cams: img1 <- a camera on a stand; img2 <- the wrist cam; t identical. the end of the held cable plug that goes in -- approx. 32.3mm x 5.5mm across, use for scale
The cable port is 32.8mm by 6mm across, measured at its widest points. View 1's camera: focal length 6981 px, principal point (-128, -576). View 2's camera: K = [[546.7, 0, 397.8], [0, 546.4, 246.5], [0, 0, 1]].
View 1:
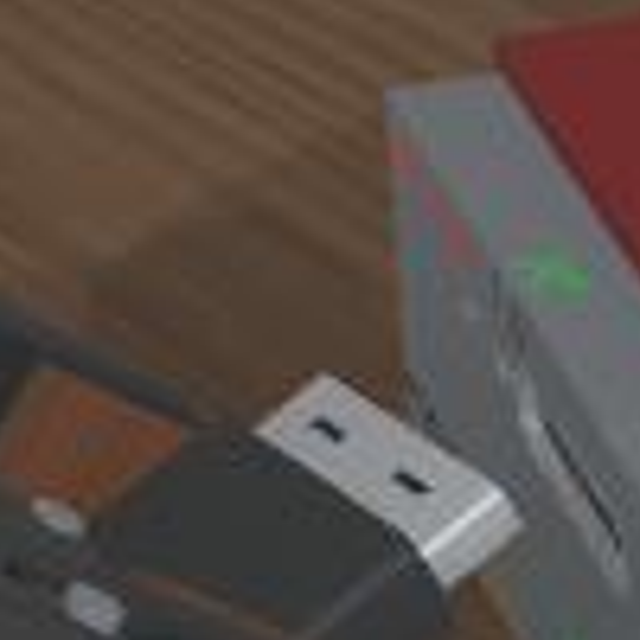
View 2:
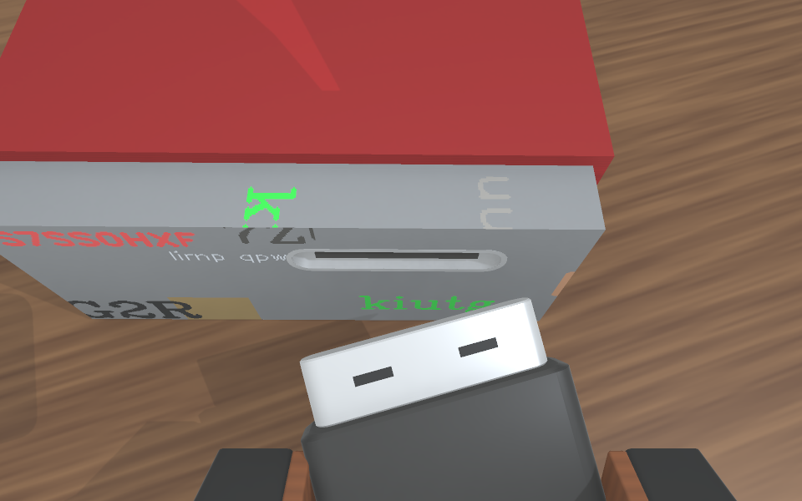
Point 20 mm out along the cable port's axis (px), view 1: (343, 520)
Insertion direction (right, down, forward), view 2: [0.00, -0.89, 0.46]
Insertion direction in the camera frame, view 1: [0.98, -0.14, 0.14]
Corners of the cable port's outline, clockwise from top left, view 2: (290, 251), (503, 252), (496, 269), (296, 268)
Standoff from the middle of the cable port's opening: 13.4 mm
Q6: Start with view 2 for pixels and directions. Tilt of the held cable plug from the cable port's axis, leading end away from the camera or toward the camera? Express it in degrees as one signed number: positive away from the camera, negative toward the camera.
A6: -25
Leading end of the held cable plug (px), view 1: (421, 448)
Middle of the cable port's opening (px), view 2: (396, 260)
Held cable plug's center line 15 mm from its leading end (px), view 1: (285, 559)
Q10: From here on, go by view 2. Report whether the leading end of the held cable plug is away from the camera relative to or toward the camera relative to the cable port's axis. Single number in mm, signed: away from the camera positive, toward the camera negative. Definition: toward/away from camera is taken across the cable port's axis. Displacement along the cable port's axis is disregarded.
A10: -6.7
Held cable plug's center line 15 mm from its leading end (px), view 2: (444, 436)
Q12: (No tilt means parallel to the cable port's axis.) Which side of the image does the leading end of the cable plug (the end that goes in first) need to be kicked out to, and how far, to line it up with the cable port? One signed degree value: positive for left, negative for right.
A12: -15°
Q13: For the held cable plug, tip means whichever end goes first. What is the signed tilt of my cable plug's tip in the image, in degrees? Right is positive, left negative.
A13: -15°
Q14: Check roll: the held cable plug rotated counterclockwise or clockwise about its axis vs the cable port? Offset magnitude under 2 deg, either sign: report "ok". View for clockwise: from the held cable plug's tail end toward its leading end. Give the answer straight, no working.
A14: ok
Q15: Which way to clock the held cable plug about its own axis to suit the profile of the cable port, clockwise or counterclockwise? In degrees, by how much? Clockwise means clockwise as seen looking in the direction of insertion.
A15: 1 deg clockwise
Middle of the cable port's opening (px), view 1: (571, 481)
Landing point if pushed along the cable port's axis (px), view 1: (574, 423)
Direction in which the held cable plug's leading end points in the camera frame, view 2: [-0.26, -0.97, 0.04]
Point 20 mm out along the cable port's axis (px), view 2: (396, 388)
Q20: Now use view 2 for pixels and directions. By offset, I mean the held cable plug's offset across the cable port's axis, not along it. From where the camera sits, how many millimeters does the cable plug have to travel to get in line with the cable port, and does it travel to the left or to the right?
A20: 2.7 mm, to the left
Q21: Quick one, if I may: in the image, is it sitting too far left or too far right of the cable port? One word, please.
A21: right
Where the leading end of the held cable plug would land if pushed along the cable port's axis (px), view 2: (414, 240)
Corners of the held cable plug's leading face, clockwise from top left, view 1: (316, 366), (501, 486), (530, 534), (345, 413)
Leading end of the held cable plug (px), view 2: (415, 328)
